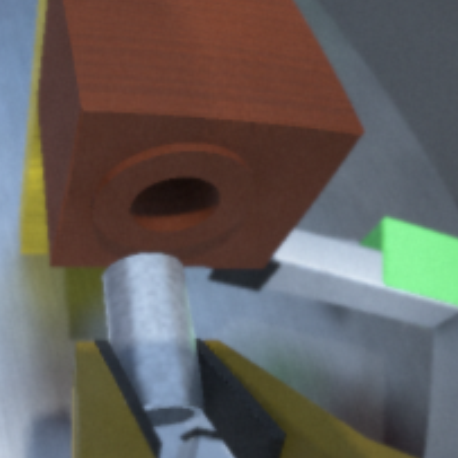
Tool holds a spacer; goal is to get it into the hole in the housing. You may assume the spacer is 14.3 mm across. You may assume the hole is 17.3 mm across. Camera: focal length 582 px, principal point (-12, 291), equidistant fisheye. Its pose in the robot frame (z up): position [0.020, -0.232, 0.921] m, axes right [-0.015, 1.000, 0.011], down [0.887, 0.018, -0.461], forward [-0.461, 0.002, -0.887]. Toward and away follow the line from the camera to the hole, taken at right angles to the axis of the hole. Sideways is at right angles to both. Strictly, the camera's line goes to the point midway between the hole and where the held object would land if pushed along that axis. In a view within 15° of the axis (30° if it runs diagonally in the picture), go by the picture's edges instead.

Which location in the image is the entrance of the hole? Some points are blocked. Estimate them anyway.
(175, 205)
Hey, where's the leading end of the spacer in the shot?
(143, 274)
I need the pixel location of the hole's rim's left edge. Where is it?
(130, 214)
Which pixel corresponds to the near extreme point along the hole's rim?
(171, 178)
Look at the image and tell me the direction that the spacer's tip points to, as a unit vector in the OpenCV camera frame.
[0.00, -0.89, 0.46]
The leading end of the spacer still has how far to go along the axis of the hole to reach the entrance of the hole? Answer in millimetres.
13 mm
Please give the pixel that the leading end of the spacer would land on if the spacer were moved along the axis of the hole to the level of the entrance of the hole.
(133, 211)
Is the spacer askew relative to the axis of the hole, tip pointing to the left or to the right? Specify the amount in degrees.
0°
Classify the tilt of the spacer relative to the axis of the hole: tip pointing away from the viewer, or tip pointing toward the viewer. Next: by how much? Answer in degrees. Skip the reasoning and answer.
0°
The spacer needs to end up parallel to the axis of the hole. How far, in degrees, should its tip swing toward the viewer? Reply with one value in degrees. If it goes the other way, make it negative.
0
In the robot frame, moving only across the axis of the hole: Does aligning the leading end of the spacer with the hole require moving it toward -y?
No
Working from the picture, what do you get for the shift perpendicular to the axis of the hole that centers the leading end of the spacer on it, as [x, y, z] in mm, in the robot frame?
[-0.2, 7.8, 2.1]
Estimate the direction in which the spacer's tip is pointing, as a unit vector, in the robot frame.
[-1.00, -0.02, 0.00]
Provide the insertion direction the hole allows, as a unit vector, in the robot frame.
[-1.00, -0.02, 0.00]
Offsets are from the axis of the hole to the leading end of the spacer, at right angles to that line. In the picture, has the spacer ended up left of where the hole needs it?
Yes
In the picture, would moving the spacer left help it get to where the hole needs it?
No
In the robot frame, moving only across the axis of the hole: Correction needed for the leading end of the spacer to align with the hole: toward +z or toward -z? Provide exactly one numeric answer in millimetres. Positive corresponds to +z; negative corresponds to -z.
2
